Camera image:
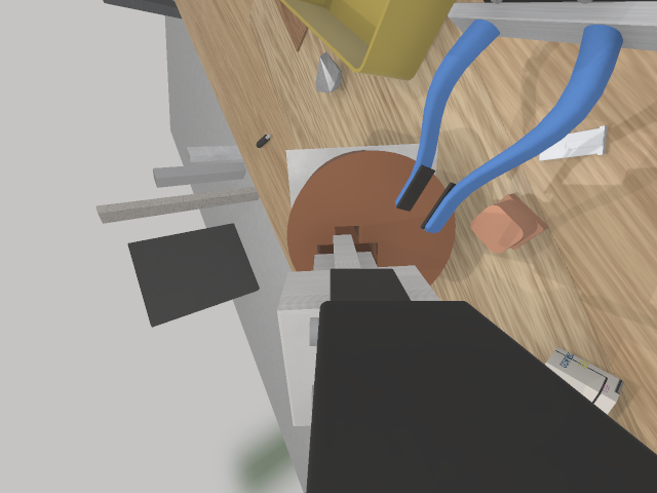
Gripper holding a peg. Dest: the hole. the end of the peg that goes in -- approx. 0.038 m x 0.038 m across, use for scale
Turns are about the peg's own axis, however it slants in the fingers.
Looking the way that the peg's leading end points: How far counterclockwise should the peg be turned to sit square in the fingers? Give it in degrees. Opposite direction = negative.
-3.0
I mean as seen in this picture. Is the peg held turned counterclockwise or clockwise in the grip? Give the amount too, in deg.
3.0° counterclockwise
